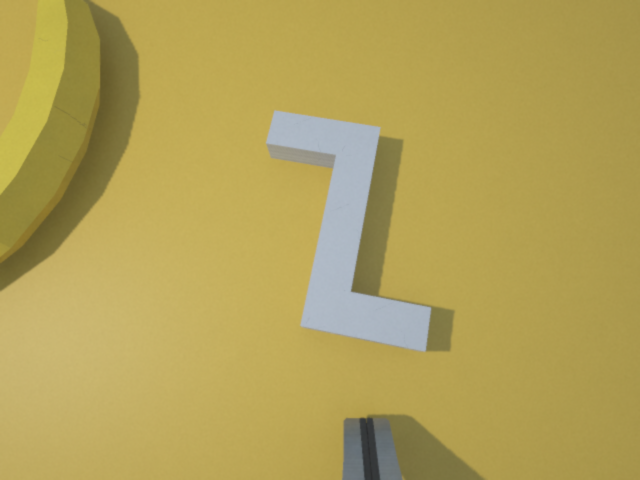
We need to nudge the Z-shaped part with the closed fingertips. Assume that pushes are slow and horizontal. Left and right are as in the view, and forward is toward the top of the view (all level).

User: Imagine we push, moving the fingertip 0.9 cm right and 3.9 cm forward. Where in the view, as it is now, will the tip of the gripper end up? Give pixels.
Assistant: (388, 303)

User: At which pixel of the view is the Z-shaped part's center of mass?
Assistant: (342, 225)

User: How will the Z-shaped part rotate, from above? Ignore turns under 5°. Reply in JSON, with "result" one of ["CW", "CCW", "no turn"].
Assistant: {"result": "CCW"}
